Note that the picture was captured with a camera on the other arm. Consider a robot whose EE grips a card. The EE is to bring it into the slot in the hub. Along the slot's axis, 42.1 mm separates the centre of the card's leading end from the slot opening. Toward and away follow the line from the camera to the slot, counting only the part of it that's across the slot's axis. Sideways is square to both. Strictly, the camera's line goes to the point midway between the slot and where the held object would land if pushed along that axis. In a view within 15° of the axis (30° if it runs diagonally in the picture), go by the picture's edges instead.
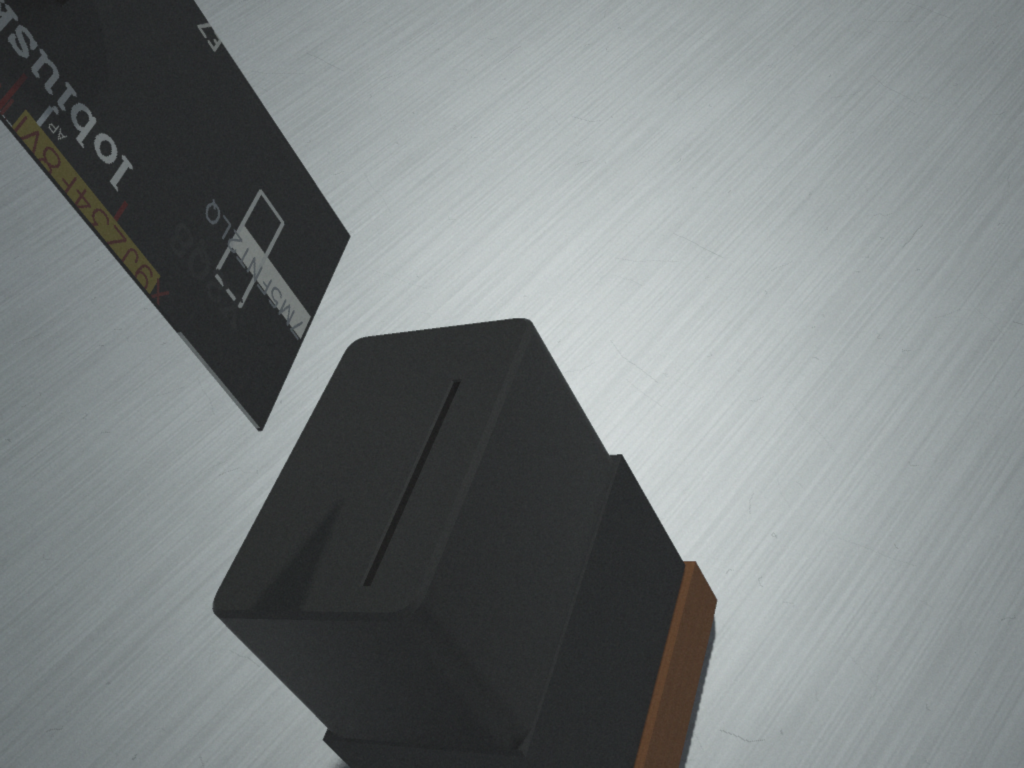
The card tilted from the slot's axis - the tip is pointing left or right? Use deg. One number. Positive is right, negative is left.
0
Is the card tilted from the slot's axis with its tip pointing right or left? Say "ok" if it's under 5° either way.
ok
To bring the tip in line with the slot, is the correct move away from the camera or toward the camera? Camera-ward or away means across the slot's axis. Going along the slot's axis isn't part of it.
Toward
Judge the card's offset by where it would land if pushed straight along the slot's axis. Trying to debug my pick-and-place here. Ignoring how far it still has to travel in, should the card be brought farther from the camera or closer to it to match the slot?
Closer
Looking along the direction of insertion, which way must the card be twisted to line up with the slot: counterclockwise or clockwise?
clockwise
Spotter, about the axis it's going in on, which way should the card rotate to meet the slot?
Clockwise
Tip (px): (308, 327)
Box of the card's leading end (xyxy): [261, 241, 349, 426]
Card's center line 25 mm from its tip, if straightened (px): (236, 228)
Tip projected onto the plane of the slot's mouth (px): (411, 467)
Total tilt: 0°
